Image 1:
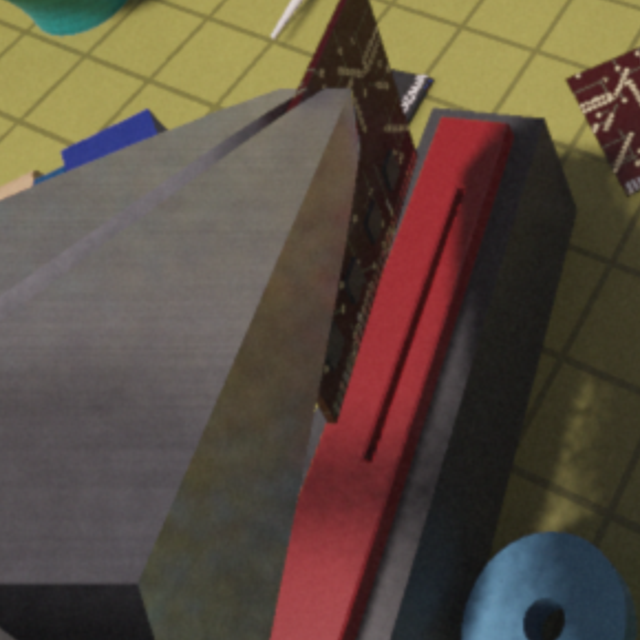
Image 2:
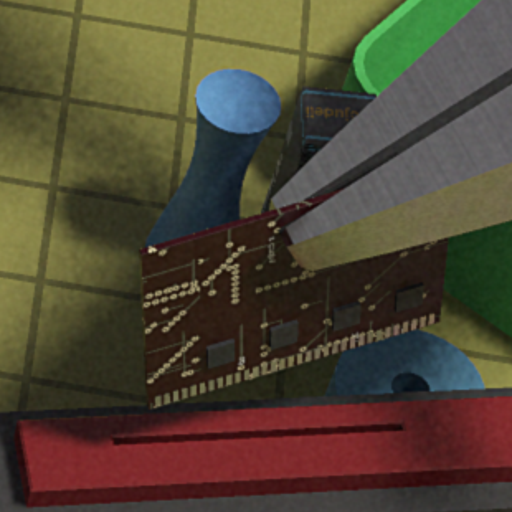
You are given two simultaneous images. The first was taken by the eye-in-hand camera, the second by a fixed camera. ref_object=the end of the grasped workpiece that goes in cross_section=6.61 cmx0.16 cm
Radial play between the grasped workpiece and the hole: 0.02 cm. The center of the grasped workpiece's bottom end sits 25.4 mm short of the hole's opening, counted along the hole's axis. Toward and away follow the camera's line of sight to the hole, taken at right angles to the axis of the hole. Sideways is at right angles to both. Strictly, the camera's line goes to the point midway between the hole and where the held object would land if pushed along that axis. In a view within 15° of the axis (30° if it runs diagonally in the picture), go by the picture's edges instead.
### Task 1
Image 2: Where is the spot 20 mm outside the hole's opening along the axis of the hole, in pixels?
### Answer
(278, 380)

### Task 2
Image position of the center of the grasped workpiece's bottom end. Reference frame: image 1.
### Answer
(379, 273)

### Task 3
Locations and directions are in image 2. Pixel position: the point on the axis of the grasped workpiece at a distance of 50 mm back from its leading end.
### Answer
(297, 216)

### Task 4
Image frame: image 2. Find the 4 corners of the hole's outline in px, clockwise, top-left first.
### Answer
(117, 436), (398, 422), (400, 429), (119, 443)

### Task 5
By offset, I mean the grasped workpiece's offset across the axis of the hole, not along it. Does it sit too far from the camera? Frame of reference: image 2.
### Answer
Yes.

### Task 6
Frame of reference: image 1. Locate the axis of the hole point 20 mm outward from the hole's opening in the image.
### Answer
(388, 275)

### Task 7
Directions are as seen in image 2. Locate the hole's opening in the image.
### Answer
(259, 432)

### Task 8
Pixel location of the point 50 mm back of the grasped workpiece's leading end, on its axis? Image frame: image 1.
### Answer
(308, 100)

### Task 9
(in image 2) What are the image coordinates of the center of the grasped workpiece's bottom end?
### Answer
(293, 363)

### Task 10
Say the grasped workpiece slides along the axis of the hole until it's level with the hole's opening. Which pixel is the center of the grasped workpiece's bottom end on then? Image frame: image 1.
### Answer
(417, 320)

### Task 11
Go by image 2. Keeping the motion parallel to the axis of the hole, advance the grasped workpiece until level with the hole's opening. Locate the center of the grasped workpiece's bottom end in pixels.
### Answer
(268, 429)

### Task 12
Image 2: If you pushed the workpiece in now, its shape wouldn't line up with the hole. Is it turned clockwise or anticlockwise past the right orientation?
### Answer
It's turned anticlockwise past it.

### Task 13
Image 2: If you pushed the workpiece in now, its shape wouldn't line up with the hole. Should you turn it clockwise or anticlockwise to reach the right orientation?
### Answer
Turn it clockwise.

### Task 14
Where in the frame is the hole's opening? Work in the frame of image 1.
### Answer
(417, 311)
